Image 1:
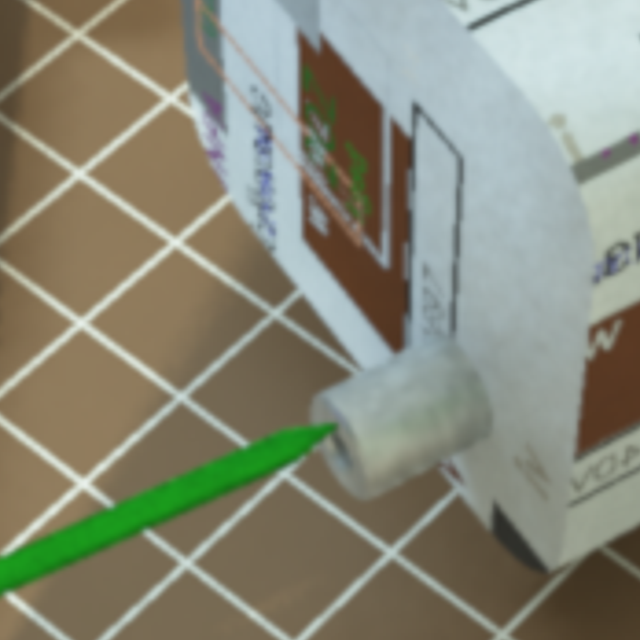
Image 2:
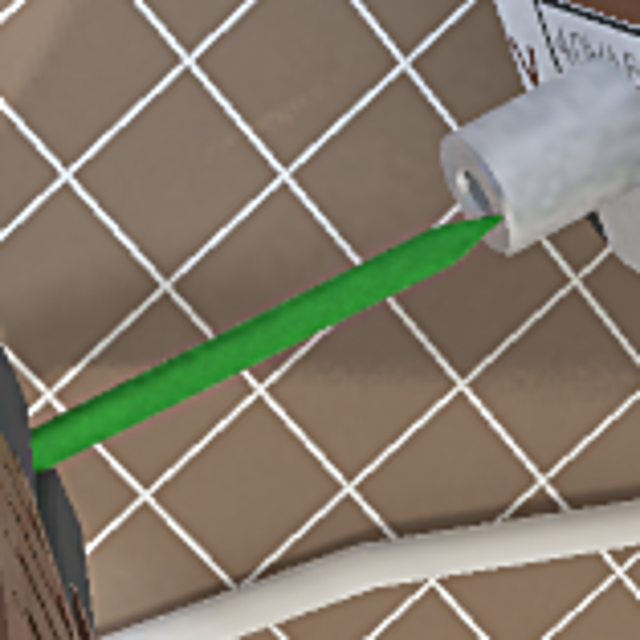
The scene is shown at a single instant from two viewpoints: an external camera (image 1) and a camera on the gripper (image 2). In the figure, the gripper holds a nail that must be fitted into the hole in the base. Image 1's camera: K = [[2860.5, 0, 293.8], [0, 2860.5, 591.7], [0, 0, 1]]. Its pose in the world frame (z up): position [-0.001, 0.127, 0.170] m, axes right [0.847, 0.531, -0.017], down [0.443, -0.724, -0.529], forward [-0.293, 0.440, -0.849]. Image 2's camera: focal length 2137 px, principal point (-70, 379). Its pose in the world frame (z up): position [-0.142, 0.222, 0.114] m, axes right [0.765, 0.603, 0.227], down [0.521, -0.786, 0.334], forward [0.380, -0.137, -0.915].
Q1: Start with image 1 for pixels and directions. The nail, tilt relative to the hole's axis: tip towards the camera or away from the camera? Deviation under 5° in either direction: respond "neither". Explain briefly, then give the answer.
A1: If it were straight, the nail would be seen about 72° from end-on
It's seen about 73° from end-on
Its back end leans 73 - 72 = 1° away from the camera, so its tip points towards the camera
So: neither

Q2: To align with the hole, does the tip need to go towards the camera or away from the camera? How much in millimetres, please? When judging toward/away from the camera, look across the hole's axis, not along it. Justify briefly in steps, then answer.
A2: Image 1: tip at (337, 424), hole at (338, 450)
Image 2: tip at (501, 216), hole at (474, 197)
Let g be the gap along the axis, d the offset away from image 1's camera, and s the offset downward in image 1
s ≈ -1.7 mm
In image 1 it looks -0.9 mm out along the axis: 0.95 g + 0.3 d = -0.9
In image 2 it looks 1.9 mm across the axis (down is positive): -0.84 d + 0.54 s = 1.9
Solving: g = 0.1 mm, d = -3.4 mm
So: 3.4 mm away

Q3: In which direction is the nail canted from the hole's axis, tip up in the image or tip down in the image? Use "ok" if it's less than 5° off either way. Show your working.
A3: Tip at (337, 424)
20 mm back along its center line: (102, 530)
If it were straight, that would be at (108, 542)
The difference has a component of 13.7 px up in the image
At about 13.55 px/mm, that's 13.7 / 13.55 = 1.0 mm
Its back end leans asin(1.0 / 20) = 3° that way, so its tip points down in the image
So: ok
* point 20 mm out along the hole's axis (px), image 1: (112, 567)
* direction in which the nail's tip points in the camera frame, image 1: [0.87, -0.41, 0.26]
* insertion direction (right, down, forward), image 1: [0.85, -0.45, 0.26]
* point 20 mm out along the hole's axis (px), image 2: (210, 340)
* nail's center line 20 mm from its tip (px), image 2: (227, 354)
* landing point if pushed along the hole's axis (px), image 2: (503, 215)
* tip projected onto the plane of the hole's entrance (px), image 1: (339, 423)
